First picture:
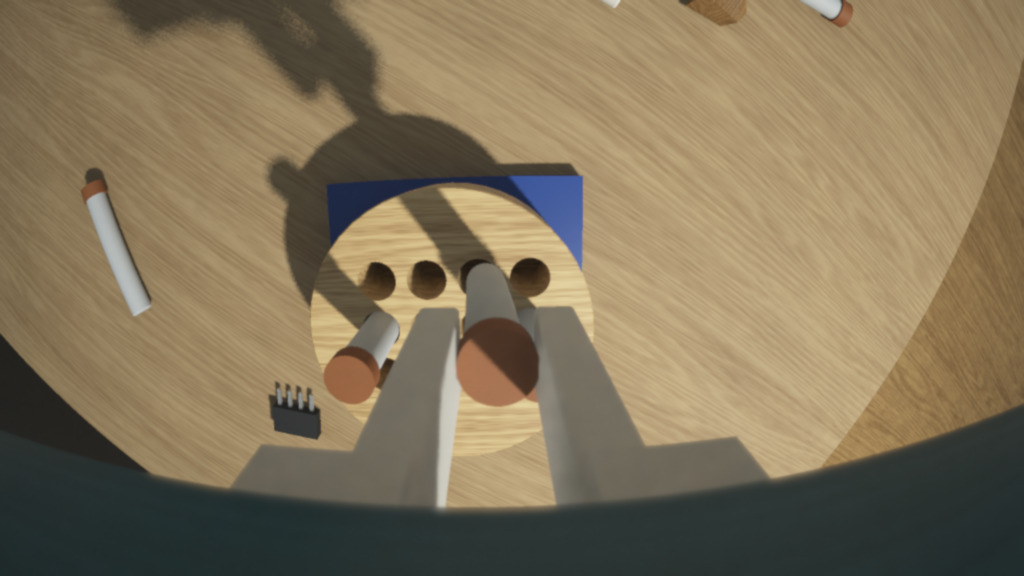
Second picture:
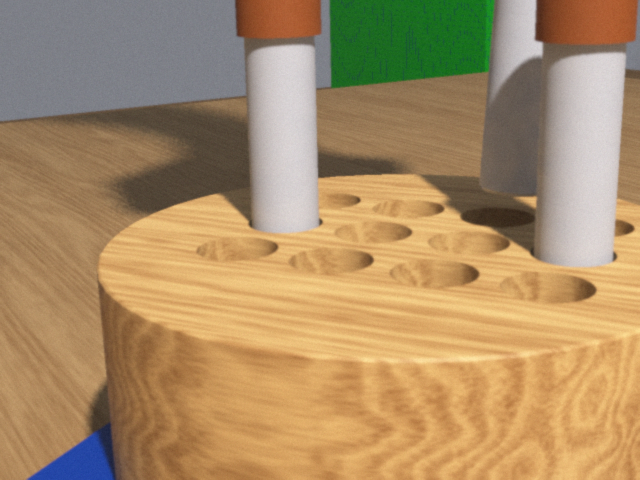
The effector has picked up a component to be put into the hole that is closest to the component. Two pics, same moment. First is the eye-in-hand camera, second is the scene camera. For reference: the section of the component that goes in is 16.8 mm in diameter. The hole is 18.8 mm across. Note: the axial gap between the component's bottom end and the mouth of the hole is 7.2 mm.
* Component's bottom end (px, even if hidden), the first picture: (485, 281)
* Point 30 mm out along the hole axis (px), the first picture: (475, 297)

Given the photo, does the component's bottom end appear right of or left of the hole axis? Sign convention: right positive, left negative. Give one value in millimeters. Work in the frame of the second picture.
3.6

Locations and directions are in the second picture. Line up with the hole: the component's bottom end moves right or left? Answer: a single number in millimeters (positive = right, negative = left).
-3.6
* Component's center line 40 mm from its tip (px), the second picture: (528, 24)
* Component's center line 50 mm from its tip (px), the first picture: (490, 312)
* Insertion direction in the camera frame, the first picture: [-0.05, -0.25, 0.97]
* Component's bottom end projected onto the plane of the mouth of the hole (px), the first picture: (486, 277)
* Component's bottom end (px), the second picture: (512, 190)
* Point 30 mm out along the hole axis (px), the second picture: (501, 97)

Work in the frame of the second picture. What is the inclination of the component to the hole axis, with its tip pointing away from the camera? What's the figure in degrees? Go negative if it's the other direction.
-1.4

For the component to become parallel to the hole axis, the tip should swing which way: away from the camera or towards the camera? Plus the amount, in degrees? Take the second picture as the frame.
Away, 1.4°

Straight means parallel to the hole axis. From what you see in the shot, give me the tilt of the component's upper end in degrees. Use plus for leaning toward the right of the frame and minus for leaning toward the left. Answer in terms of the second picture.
3.4°
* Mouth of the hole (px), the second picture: (497, 217)
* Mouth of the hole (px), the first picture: (478, 278)
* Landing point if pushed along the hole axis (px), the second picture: (512, 218)
